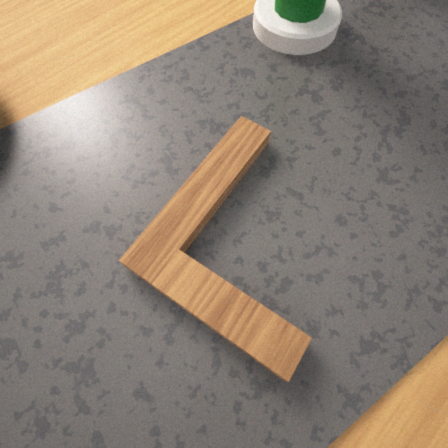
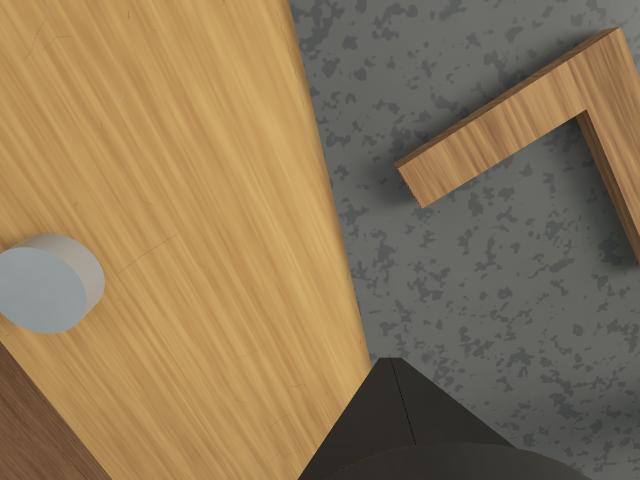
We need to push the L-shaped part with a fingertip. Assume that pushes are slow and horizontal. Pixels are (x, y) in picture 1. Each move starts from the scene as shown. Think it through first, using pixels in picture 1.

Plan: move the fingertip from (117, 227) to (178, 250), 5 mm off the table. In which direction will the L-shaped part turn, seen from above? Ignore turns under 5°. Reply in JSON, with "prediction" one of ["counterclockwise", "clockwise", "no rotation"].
Center of mass: (212, 236)
Looking along the push, its line passes 19 mm right of the center of mass.
Pushing on the right turns it counterclockwise.
Answer: {"prediction": "counterclockwise"}

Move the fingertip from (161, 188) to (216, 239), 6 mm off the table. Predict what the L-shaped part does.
Center of mass: (212, 236)
Looking along the push, its line passes 1 mm left of the center of mass.
That leaves almost no lever to turn it.
Answer: It slides along with almost no turn.

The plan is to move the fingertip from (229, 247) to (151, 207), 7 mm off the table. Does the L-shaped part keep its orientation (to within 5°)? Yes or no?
Center of mass: (212, 236)
Looking along the push, its line passes 1 mm left of the center of mass.
That leaves almost no lever to turn it.
Answer: Yes

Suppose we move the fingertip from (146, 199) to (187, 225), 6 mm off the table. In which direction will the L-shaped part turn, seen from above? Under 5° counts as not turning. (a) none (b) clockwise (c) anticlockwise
Center of mass: (212, 236)
Looking along the push, its line passes 2 mm right of the center of mass.
That leaves almost no lever to turn it.
Answer: a

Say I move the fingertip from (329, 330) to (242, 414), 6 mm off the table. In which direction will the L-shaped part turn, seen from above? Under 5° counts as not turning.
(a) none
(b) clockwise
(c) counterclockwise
Center of mass: (212, 236)
Looking along the push, its line passes 99 mm left of the center of mass.
Pushing on the left turns it clockwise.
Answer: b

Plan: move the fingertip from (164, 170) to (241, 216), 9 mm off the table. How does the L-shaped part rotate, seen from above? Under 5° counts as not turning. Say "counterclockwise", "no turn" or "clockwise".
Center of mass: (212, 236)
Looking along the push, its line passes 25 mm left of the center of mass.
Pushing on the left turns it clockwise.
Answer: clockwise
